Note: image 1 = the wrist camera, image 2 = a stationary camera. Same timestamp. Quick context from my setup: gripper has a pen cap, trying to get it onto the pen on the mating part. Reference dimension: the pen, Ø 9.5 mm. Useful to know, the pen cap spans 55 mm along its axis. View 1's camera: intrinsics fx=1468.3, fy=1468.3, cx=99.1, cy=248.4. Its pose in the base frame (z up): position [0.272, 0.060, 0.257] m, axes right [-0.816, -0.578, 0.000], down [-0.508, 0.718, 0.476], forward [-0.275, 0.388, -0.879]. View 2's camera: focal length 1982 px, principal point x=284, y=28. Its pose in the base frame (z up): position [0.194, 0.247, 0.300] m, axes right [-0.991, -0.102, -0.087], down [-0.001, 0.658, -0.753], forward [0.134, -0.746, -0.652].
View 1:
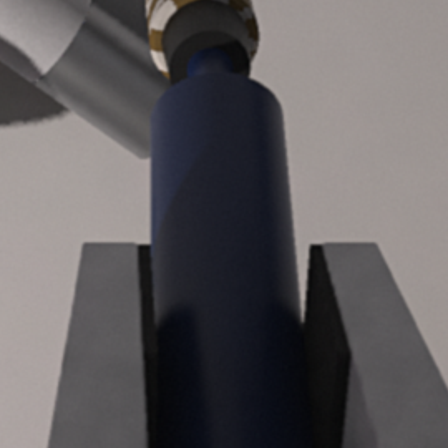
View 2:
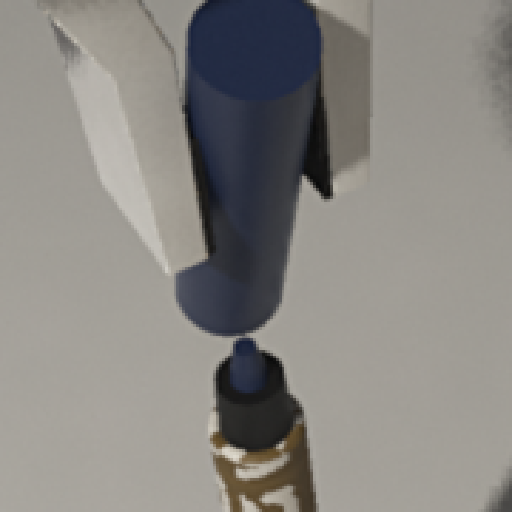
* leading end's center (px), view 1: x=216, y=120
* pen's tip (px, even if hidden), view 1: x=213, y=90
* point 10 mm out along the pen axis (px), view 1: x=220, y=130
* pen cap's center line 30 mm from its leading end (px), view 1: x=229, y=377
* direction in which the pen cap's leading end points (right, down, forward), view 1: [0.02, -0.75, 0.67]
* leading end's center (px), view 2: x=228, y=286
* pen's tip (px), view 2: x=244, y=346
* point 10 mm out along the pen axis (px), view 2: x=235, y=289
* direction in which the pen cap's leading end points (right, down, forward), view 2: [-0.07, 0.52, 0.85]
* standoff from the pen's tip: 9.8 mm
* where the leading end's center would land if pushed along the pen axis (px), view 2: x=237, y=342
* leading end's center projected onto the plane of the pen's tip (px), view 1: x=209, y=81
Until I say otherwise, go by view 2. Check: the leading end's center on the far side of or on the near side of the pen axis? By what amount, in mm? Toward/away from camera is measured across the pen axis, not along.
far side, 0.7 mm
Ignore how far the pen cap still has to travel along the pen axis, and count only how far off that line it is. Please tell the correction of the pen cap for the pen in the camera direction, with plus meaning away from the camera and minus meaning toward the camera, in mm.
-0.7 mm
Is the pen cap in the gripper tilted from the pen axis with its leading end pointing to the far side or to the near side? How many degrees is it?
far side, 19°
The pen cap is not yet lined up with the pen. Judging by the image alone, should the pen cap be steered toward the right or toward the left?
Toward the right
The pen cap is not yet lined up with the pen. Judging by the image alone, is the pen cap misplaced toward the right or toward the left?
Toward the left
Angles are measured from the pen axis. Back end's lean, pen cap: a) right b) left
a
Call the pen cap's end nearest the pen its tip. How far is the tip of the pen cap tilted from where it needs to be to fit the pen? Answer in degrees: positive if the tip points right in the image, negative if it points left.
-6°
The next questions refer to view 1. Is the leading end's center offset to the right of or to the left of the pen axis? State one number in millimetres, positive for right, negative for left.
-0.2
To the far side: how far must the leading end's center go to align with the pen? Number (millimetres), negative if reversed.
1.0
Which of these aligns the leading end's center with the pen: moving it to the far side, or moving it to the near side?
far side
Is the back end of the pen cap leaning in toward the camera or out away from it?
away
